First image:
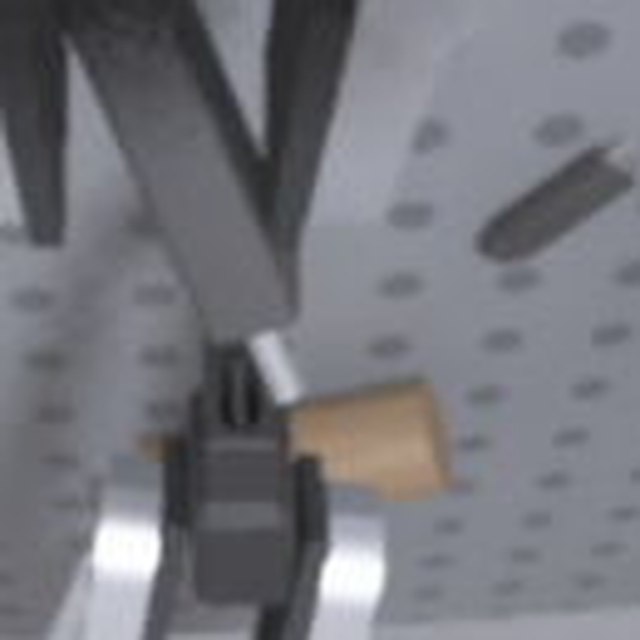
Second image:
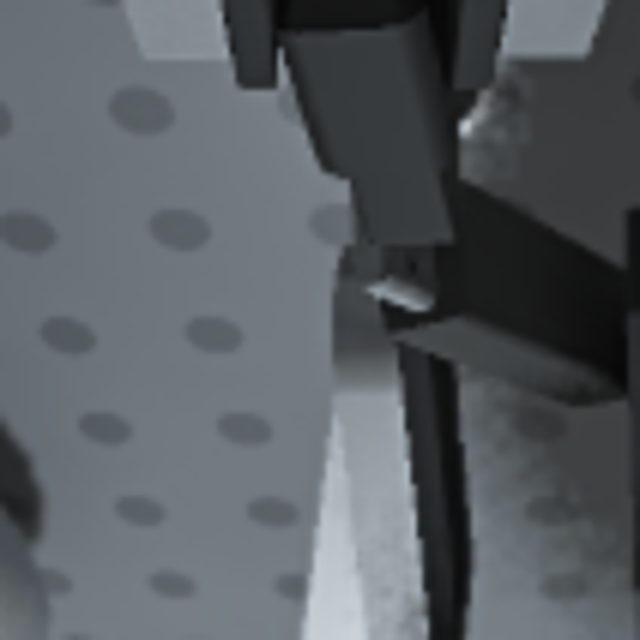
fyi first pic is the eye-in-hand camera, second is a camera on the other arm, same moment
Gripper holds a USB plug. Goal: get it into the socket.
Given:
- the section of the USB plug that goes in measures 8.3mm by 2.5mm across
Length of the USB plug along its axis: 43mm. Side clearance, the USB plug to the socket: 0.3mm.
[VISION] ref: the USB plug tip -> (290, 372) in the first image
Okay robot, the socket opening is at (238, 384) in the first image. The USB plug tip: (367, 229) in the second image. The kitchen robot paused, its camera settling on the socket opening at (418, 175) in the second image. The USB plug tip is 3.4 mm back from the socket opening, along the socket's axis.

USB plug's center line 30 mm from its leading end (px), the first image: (137, 23)
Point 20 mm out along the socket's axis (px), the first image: (235, 207)
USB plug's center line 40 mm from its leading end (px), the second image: (616, 345)
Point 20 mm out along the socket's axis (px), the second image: (463, 340)
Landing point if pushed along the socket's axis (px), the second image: (358, 198)
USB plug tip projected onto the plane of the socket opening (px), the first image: (289, 398)
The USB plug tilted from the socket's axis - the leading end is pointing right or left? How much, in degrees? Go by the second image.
Left, 24°
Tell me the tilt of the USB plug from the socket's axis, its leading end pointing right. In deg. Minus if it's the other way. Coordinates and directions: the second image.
-24
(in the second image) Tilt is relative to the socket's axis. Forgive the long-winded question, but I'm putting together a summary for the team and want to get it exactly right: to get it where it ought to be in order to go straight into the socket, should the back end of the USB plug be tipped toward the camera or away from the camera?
Toward
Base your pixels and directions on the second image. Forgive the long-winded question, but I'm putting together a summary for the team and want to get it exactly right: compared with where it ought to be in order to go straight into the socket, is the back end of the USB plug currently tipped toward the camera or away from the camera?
Away
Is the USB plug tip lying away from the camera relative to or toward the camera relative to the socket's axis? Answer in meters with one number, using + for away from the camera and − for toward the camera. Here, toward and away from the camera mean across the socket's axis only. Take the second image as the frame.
-0.0004
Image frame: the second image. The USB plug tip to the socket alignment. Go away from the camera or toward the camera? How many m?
Away, 0.0004 m
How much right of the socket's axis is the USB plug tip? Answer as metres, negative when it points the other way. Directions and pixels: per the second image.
-0.0041
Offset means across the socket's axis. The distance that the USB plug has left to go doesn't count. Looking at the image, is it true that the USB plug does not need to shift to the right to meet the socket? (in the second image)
No
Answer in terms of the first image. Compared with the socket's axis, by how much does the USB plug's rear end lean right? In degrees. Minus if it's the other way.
-20
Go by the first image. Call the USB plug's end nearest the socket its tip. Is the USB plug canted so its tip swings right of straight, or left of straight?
Right
